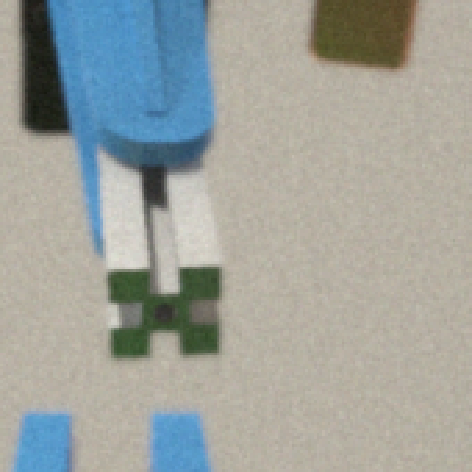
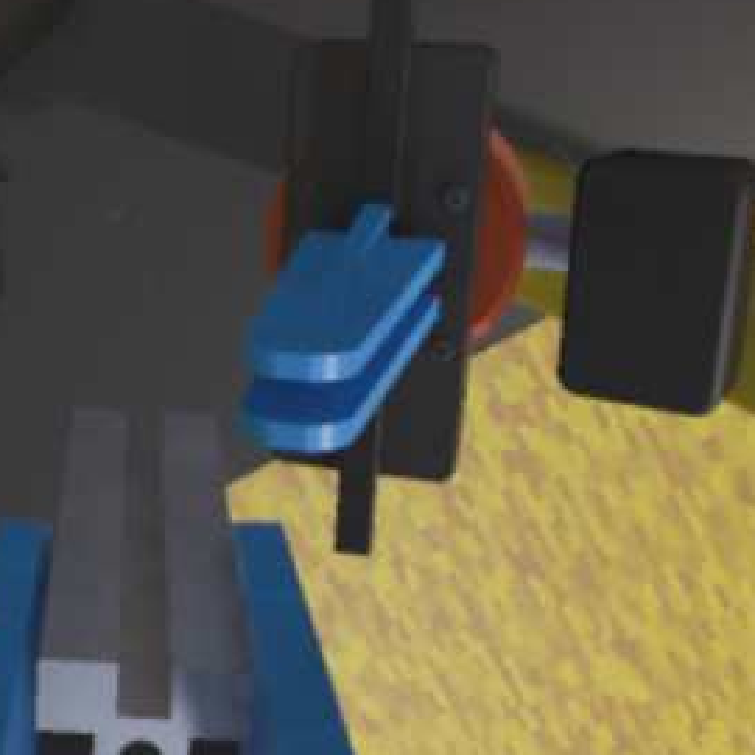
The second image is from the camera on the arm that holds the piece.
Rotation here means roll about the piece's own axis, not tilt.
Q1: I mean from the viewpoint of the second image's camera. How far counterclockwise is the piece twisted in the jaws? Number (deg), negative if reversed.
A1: -3.5
